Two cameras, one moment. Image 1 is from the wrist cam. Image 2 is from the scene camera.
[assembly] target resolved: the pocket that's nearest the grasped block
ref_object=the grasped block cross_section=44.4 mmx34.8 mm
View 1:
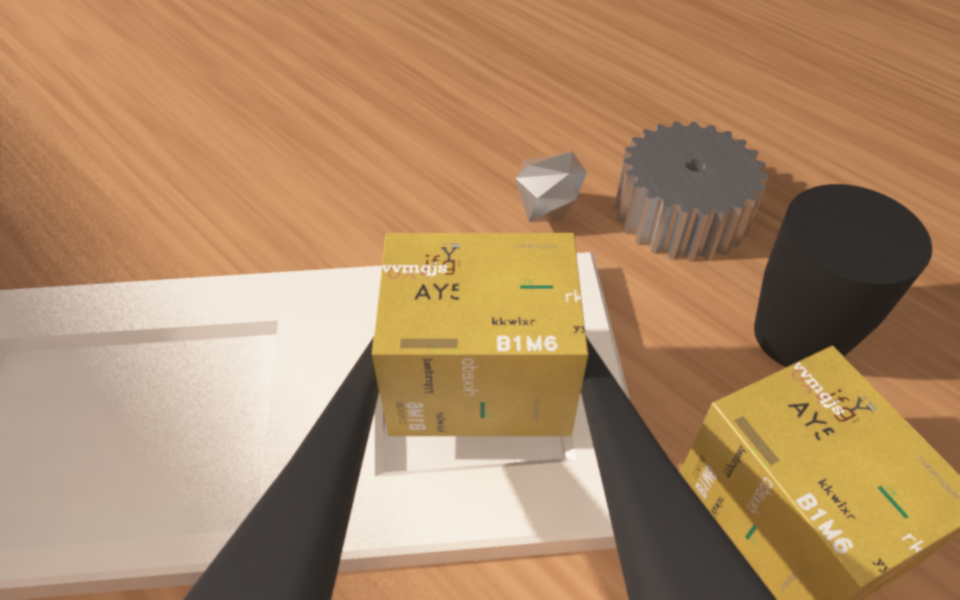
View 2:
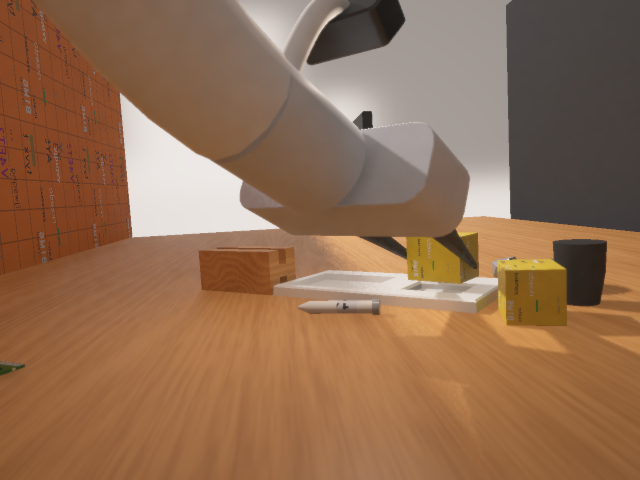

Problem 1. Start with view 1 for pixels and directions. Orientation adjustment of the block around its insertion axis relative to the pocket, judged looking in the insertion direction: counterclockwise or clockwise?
counterclockwise
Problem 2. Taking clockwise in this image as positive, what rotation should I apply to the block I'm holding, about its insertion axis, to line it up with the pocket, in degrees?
-5°
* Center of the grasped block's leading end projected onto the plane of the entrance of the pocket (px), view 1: [480, 390]
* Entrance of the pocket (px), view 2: [439, 286]
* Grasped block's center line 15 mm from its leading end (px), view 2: [442, 259]
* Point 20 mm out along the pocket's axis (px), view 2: [438, 261]
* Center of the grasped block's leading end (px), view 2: [443, 278]
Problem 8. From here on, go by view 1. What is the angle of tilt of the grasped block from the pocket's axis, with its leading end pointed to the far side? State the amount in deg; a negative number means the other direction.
0
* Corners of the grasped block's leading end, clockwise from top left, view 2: [407, 280], [428, 273], [479, 276], [460, 284]
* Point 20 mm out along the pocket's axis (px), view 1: [468, 354]
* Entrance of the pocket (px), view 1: [469, 398]
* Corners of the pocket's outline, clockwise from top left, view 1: [382, 349], [546, 337], [567, 454], [382, 468]
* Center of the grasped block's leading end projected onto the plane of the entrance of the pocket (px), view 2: [443, 286]
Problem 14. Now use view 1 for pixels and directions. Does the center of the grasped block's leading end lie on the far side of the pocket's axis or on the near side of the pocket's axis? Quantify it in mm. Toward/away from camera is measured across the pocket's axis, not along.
2.7 mm to the far side
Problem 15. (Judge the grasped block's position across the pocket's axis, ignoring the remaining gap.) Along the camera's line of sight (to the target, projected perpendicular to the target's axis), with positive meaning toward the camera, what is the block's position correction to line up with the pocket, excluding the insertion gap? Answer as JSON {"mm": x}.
{"mm": 2.7}
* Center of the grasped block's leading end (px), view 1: [480, 376]
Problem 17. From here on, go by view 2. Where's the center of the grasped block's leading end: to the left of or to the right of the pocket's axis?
Right
